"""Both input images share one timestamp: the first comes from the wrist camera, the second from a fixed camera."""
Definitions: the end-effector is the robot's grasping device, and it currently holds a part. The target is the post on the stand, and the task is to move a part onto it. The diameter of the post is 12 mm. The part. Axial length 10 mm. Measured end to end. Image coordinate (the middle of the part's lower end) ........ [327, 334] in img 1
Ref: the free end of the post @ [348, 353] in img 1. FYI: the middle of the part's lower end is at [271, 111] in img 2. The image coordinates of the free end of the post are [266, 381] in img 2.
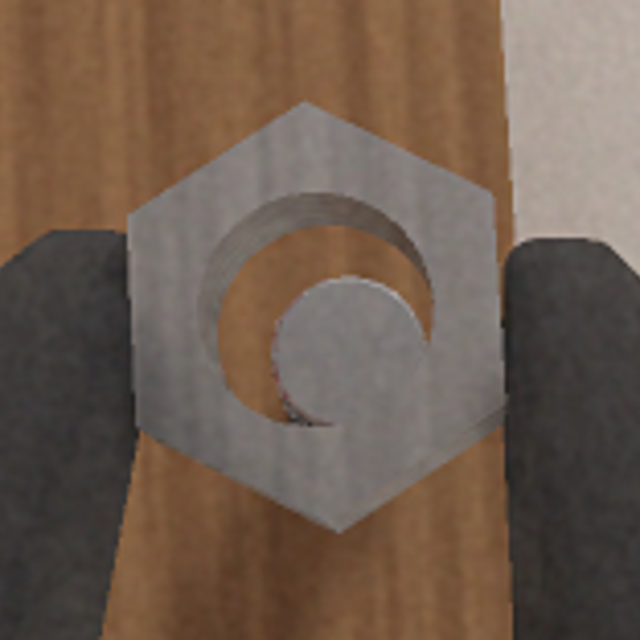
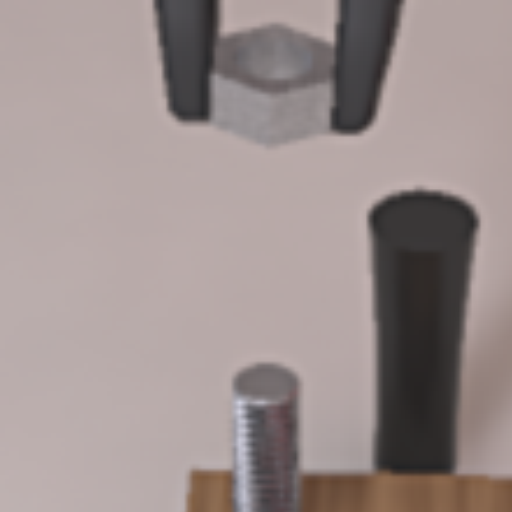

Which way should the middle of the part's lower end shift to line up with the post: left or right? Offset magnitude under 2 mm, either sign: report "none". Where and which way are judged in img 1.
none
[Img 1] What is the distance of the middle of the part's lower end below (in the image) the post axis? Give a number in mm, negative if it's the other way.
4.6
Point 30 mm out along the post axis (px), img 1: [340, 301]
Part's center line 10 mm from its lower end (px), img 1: [315, 309]
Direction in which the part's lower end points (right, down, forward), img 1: [0.02, 0.14, 0.99]
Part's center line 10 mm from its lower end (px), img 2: [274, 59]
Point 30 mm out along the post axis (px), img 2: [266, 236]
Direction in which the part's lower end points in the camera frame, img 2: [-0.10, 0.82, 0.57]
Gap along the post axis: 51.4 mm
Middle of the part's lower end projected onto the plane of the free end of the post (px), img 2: [270, 365]
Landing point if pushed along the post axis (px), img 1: [344, 415]
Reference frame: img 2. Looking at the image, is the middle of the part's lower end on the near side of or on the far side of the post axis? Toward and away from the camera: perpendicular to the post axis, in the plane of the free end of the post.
Far side
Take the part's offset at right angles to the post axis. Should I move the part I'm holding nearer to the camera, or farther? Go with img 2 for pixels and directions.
I should move it nearer.
